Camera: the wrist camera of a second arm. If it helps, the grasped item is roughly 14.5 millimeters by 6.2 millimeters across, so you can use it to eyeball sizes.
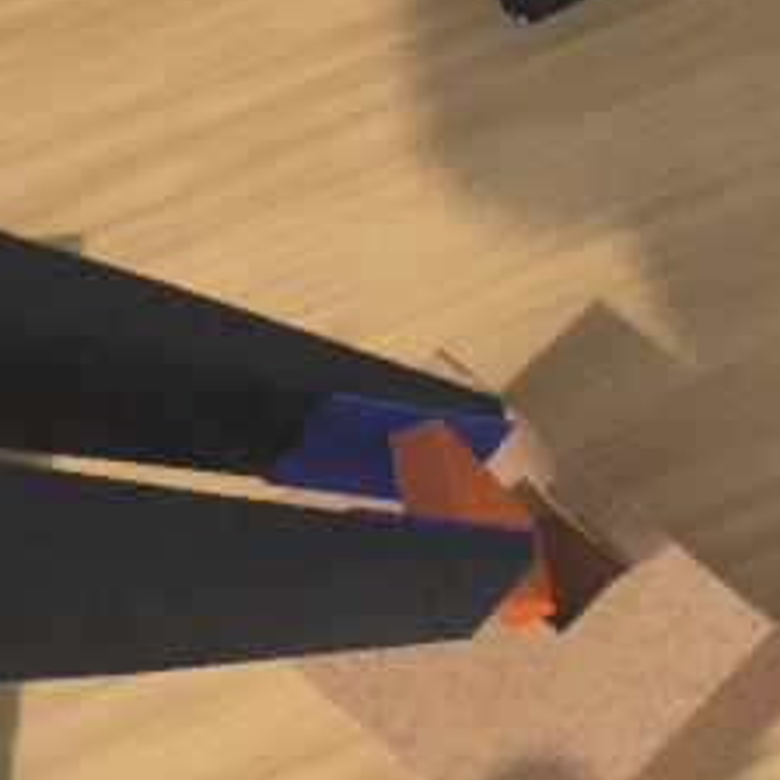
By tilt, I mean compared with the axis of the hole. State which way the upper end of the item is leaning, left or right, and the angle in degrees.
Left, 2.0 degrees

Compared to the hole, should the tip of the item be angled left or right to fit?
Left.

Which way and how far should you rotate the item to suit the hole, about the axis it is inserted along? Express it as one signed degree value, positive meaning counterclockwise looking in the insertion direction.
+30.0°

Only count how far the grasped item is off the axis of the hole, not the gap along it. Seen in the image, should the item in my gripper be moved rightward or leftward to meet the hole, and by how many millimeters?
Rightward, 1 mm

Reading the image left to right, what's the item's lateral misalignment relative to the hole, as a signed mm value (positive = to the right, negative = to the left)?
-1 mm

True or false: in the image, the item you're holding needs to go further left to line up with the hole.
False

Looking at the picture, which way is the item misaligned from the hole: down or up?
Down

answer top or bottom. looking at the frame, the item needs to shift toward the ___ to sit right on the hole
top
